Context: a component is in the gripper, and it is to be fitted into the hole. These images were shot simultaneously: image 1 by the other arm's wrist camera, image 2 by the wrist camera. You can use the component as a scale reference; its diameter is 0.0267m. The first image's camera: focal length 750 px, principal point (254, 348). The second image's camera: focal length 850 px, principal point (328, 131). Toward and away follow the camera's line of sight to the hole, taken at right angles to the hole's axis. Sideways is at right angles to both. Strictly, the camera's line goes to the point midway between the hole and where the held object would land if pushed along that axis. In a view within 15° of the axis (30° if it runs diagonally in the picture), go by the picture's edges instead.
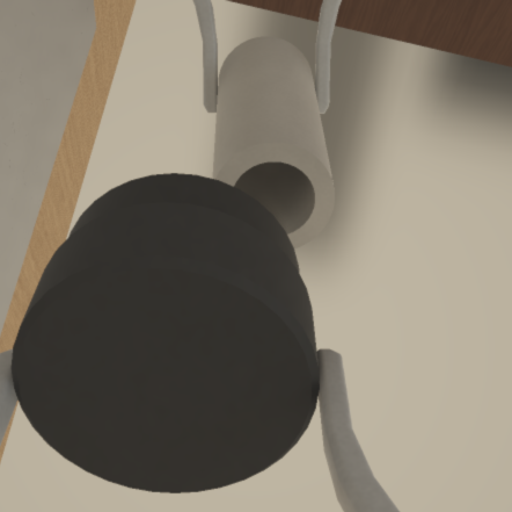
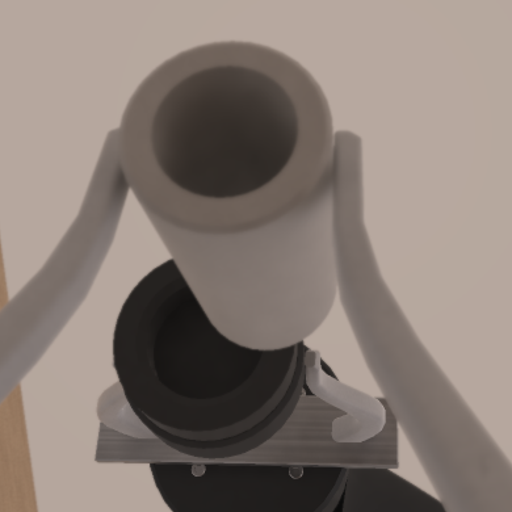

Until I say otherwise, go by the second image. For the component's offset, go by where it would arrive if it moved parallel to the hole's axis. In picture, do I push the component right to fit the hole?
No
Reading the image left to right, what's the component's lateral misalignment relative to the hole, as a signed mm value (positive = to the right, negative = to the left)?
+16.1 mm
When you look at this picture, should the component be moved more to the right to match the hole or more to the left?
left
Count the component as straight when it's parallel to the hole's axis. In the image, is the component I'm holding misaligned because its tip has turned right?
Yes
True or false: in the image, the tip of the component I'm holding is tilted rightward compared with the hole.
True
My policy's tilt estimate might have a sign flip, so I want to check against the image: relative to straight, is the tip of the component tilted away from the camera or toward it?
The tip is tilted away from the camera.
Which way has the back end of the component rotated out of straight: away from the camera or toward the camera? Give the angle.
Toward the camera, 3°
